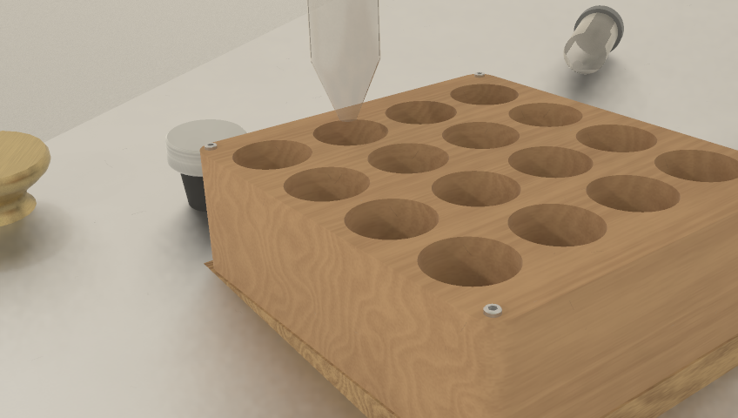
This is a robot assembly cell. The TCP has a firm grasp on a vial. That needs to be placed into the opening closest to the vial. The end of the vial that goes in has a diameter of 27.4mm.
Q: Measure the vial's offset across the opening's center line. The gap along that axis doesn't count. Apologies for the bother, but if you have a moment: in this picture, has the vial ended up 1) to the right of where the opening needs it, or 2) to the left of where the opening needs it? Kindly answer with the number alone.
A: 2

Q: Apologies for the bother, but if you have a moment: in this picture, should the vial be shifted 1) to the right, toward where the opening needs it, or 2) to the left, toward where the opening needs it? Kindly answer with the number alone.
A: 1

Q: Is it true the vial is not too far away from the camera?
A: Yes

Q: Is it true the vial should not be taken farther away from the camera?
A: No
